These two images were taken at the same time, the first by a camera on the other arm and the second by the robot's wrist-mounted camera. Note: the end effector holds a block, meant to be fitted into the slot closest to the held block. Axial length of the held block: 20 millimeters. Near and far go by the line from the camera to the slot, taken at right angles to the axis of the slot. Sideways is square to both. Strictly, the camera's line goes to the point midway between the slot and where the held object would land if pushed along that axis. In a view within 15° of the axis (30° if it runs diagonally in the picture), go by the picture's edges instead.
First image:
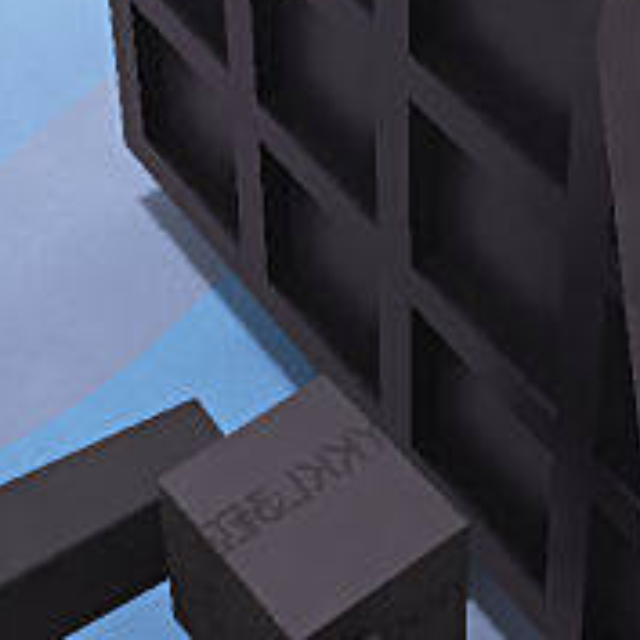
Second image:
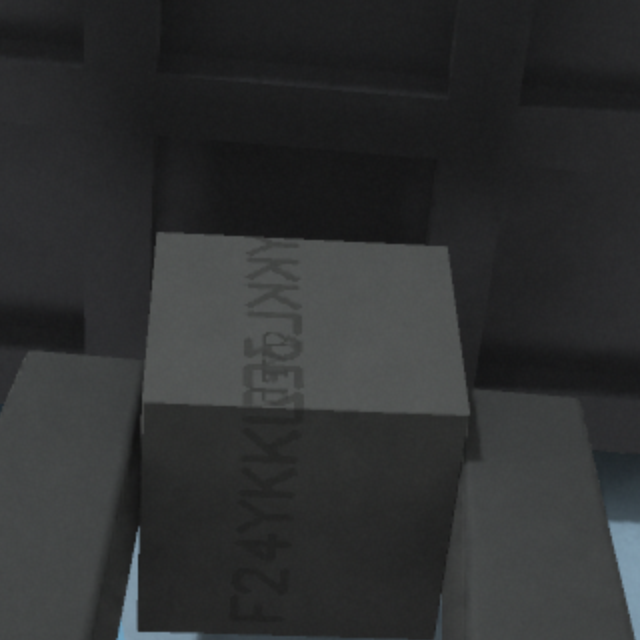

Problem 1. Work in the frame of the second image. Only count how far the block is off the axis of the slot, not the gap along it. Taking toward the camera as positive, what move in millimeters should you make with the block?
0.9 mm
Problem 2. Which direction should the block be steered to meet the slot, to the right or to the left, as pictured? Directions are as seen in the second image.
It should be steered to the left.
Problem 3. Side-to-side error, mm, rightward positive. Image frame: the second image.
1.0 mm
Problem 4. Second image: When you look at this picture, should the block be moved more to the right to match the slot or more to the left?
left
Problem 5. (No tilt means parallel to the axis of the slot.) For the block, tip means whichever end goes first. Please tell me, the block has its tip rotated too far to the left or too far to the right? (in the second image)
Too far to the left.
